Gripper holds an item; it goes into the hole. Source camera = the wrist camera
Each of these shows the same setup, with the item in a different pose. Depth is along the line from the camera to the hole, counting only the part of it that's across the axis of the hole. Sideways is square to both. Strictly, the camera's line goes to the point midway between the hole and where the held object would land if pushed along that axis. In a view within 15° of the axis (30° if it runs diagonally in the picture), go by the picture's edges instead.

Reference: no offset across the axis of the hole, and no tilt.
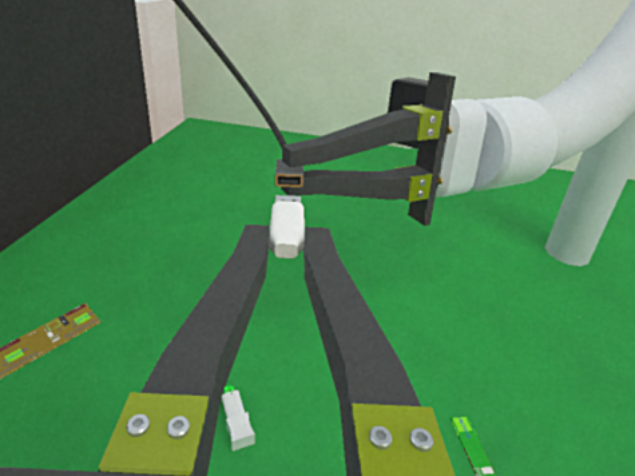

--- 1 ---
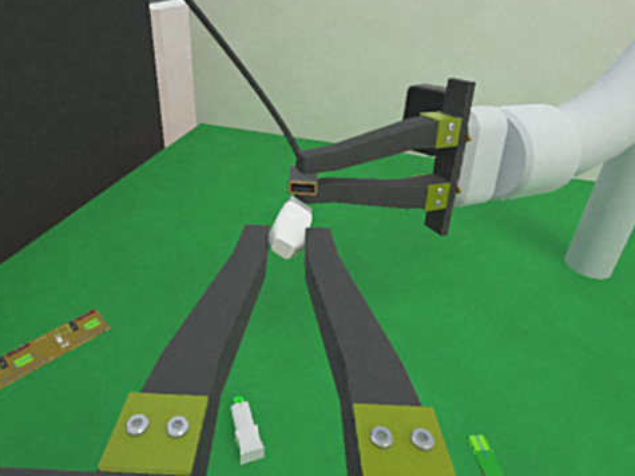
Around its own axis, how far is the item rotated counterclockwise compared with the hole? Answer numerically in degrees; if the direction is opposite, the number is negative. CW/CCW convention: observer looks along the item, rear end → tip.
-29

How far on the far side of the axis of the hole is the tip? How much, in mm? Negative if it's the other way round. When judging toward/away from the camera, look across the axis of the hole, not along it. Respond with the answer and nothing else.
1.8

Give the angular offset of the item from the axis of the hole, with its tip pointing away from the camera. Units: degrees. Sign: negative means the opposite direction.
4

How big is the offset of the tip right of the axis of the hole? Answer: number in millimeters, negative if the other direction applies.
-1.1

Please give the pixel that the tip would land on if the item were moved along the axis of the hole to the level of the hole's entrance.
(300, 191)

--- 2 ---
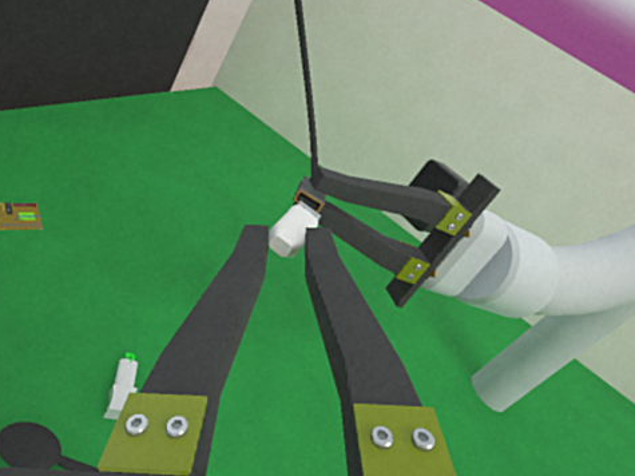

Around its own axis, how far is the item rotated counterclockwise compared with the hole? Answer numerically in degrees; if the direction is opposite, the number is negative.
-2

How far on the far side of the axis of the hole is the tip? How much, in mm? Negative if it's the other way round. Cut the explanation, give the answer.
-0.9

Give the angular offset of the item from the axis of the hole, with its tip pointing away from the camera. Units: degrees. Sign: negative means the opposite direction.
3

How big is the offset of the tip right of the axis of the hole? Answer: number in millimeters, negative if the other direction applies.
1.3

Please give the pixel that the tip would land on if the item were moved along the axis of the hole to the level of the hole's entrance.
(311, 200)

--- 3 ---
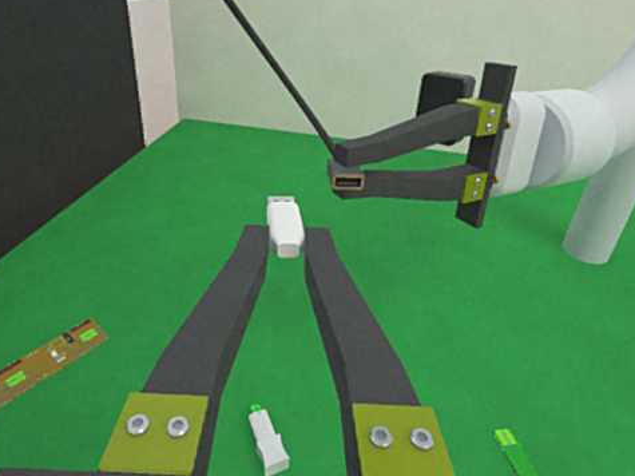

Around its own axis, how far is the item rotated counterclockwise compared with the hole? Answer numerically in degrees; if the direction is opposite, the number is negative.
0

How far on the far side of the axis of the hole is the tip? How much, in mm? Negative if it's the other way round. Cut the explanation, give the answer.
2.2

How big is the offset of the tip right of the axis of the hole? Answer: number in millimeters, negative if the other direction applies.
-33.1

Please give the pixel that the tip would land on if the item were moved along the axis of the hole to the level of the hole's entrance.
(280, 200)

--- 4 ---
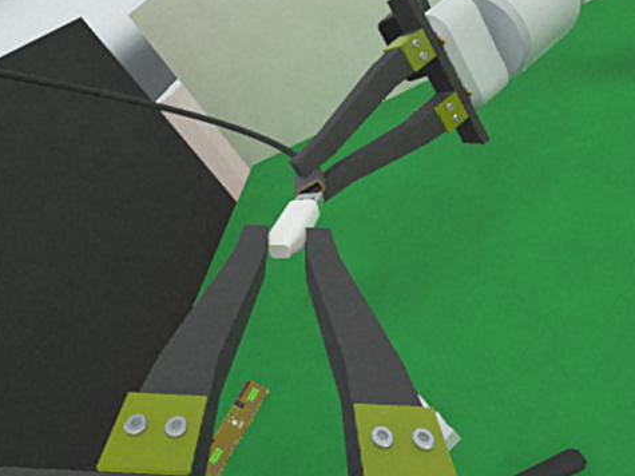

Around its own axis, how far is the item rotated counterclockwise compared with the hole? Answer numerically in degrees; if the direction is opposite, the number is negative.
-20

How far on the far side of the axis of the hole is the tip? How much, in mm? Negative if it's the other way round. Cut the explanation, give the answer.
-2.5

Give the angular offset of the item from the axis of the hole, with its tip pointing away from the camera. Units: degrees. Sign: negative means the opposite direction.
-2

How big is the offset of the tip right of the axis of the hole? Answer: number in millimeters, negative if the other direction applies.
0.4

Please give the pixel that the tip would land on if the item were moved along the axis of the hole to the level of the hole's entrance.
(310, 186)

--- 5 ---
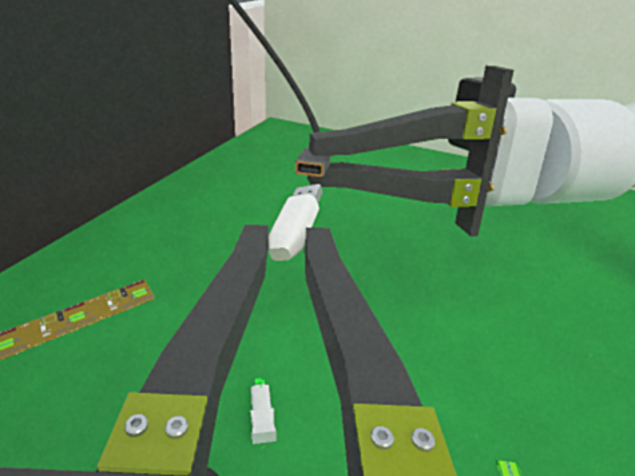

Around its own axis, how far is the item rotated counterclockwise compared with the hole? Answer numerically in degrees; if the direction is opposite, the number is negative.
21

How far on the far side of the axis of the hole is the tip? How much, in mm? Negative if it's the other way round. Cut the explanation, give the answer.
0.5

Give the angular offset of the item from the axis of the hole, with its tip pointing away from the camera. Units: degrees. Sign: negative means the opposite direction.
-12

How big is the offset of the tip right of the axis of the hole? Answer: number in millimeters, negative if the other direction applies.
5.2

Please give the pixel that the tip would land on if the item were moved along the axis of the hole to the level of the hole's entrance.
(317, 174)

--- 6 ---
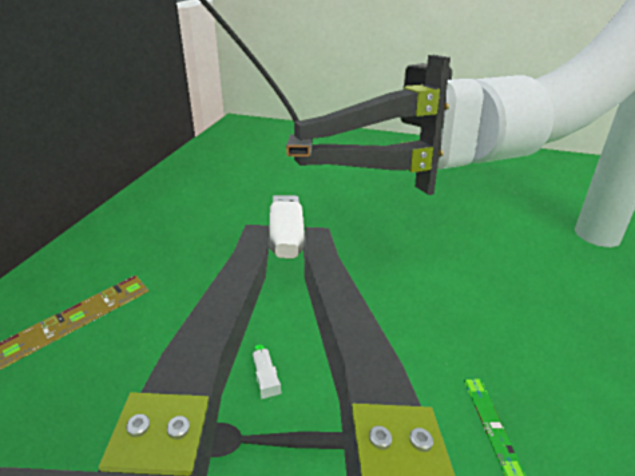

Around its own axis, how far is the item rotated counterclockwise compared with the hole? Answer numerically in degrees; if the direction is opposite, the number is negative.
-3

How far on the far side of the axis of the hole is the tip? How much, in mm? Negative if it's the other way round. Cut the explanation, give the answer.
1.7

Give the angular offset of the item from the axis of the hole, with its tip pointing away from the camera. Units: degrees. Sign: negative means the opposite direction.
2

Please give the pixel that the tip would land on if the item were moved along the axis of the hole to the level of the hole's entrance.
(298, 153)
